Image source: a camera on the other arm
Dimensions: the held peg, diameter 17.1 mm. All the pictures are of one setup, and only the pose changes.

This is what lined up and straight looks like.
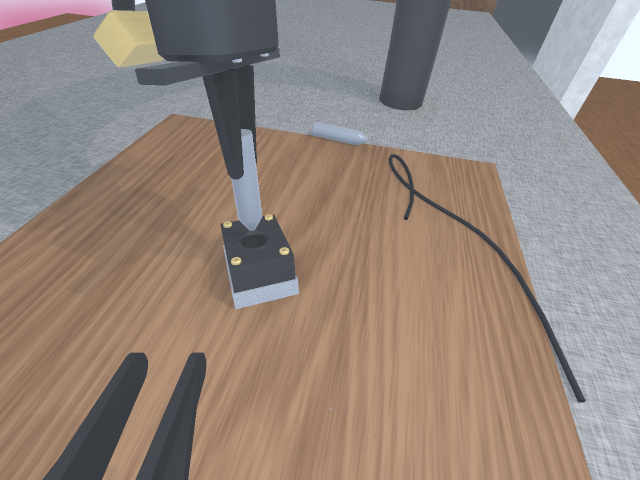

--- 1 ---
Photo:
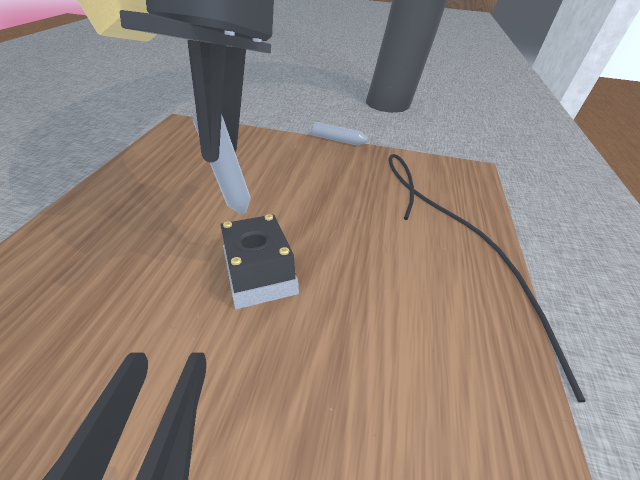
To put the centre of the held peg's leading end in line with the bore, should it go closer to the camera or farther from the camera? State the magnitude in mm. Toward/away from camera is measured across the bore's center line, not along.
closer, 4.3 mm
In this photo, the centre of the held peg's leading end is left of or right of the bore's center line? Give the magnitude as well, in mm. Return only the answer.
left, 4.5 mm
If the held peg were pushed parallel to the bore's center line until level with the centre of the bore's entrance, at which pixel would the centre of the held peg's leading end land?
(247, 236)

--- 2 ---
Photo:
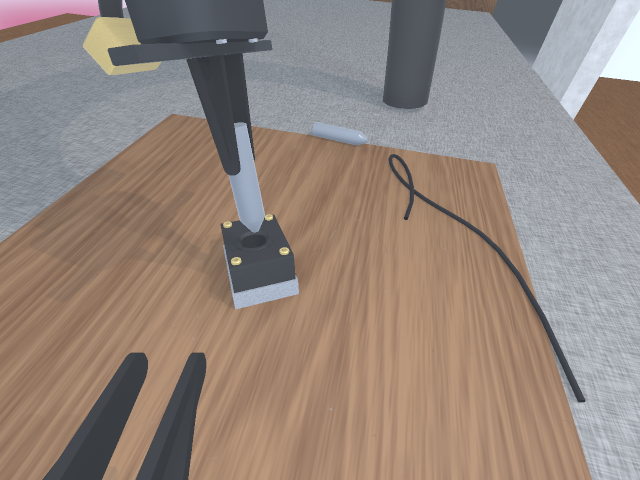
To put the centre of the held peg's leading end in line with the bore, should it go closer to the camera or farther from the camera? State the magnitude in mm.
farther, 14.5 mm
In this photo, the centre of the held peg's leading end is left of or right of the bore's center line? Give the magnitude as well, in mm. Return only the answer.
right, 2.2 mm
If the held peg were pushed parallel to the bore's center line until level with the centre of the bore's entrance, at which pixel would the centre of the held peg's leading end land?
(258, 249)

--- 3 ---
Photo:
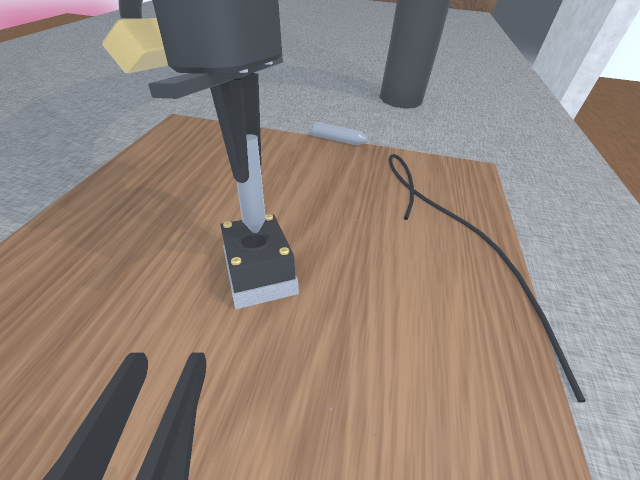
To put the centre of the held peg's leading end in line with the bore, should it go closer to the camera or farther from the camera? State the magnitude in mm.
closer, 4.6 mm
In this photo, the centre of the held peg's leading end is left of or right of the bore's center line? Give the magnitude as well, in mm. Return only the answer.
right, 2.3 mm
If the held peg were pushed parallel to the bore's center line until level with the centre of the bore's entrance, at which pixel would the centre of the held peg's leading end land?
(256, 235)

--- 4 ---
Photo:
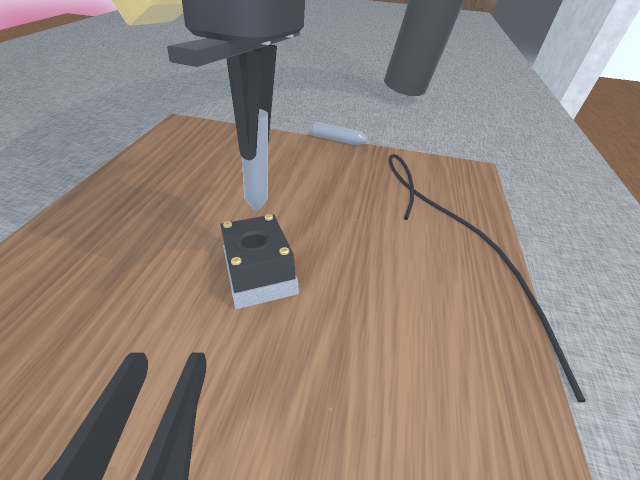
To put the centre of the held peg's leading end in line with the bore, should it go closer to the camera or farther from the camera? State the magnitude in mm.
closer, 8.9 mm
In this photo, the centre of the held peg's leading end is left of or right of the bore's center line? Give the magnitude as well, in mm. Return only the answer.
right, 5.2 mm
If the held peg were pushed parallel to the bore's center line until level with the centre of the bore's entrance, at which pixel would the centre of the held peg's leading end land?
(259, 232)

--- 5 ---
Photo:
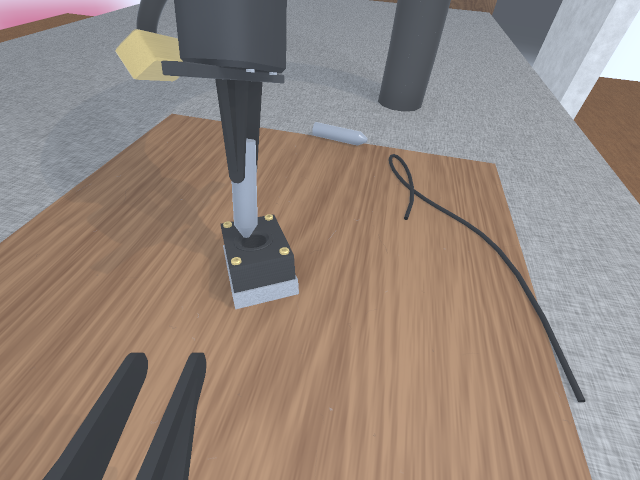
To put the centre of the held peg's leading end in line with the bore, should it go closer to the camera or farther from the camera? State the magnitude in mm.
closer, 3.5 mm
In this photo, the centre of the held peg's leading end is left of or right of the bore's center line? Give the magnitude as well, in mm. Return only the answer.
left, 4.9 mm
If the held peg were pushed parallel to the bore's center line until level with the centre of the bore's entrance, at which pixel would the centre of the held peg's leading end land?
(246, 237)

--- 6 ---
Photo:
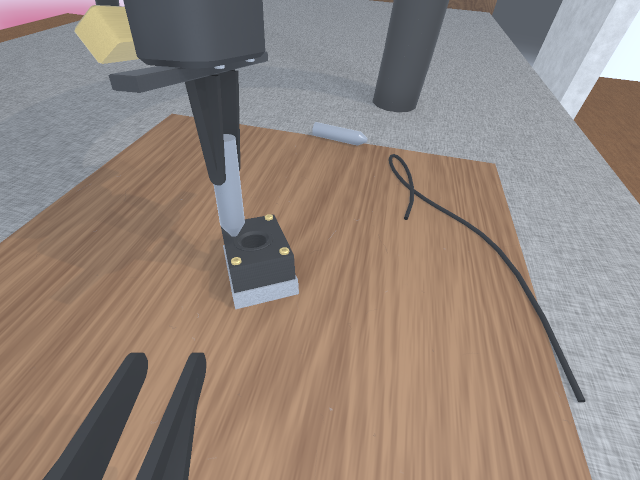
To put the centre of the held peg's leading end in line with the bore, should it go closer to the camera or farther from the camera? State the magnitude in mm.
farther, 2.0 mm
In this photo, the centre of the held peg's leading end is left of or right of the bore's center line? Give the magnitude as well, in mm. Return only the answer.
left, 13.2 mm
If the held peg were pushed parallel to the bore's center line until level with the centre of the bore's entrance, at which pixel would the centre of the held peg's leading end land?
(235, 243)

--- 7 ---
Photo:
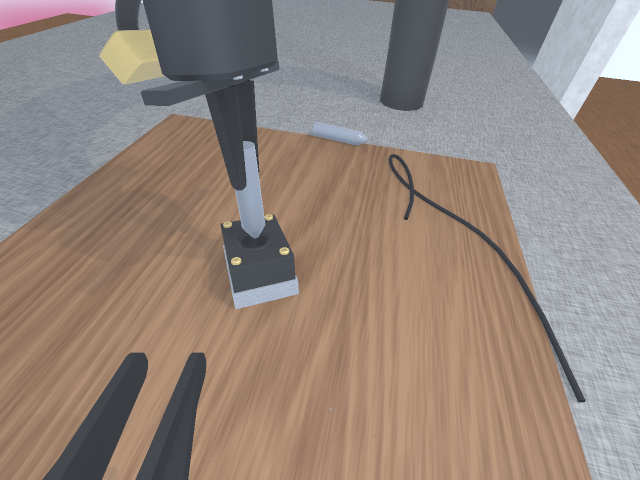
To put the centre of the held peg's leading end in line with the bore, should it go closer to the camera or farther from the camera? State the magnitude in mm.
closer, 2.8 mm
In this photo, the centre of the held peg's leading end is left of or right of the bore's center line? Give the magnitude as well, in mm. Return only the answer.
right, 1.7 mm
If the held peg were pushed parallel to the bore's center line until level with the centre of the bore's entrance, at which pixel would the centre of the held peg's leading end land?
(255, 236)
